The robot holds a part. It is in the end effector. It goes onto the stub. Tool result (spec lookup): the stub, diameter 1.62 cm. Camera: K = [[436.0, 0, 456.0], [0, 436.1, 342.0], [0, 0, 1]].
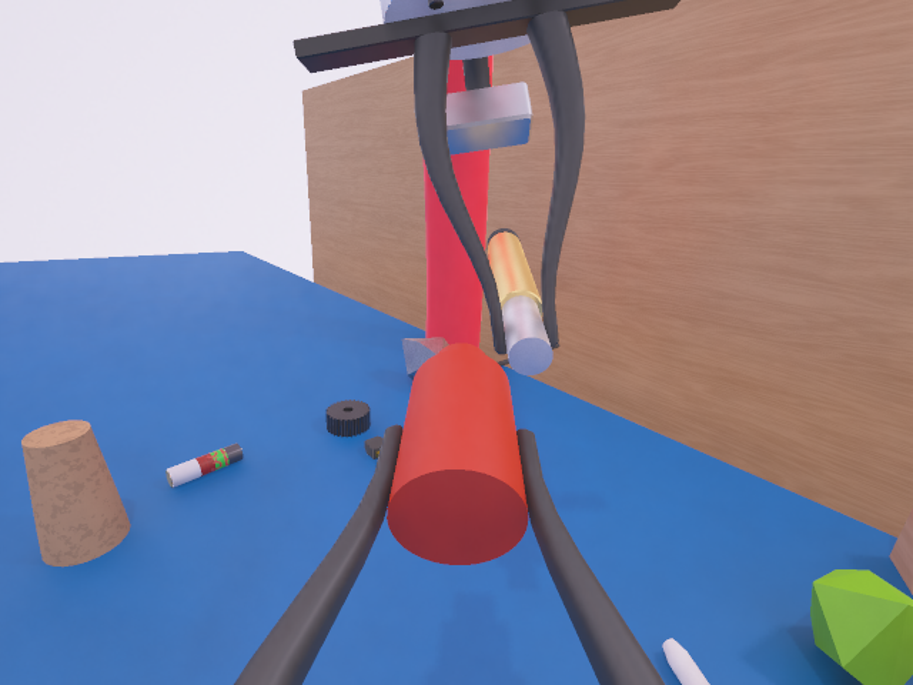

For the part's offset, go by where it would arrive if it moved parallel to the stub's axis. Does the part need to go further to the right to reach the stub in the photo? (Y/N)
Y
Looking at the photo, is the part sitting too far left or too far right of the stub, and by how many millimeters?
Too far left, 25.1 mm
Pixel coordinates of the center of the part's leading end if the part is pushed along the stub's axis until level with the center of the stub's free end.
[461, 361]
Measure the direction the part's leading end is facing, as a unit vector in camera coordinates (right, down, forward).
[0.02, -0.48, 0.87]
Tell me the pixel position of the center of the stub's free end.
[530, 356]
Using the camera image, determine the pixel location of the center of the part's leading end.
[461, 367]
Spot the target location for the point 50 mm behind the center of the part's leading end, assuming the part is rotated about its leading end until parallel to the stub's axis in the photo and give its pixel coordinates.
[458, 470]
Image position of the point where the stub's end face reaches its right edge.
[553, 354]
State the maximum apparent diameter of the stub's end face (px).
45 px
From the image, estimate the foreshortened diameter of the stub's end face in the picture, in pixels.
38 px
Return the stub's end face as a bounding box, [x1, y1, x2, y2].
[508, 337, 553, 375]
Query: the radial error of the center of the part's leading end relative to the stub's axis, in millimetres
25.2 mm
